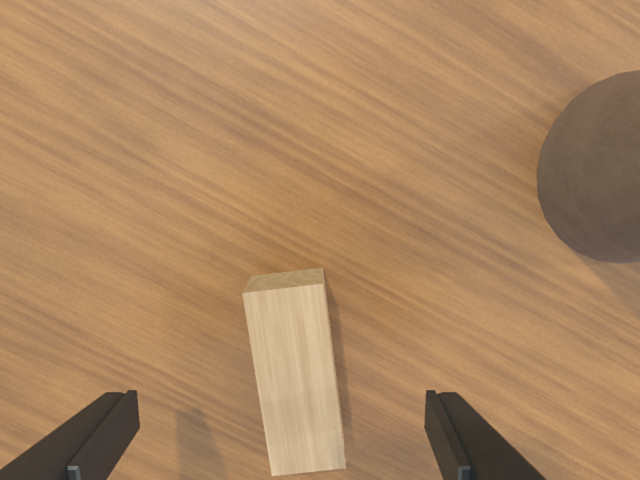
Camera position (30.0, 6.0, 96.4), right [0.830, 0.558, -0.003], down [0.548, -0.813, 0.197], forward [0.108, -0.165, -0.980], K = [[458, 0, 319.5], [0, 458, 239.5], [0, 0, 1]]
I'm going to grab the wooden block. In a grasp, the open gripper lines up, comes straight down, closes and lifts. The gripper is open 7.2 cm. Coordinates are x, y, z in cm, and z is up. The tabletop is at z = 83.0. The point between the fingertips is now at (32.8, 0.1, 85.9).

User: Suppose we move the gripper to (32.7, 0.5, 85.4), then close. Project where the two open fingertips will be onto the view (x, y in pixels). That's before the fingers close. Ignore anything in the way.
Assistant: (148, 383) and (425, 383)

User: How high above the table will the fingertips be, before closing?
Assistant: 2.4 cm

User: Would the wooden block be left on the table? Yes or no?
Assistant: Yes
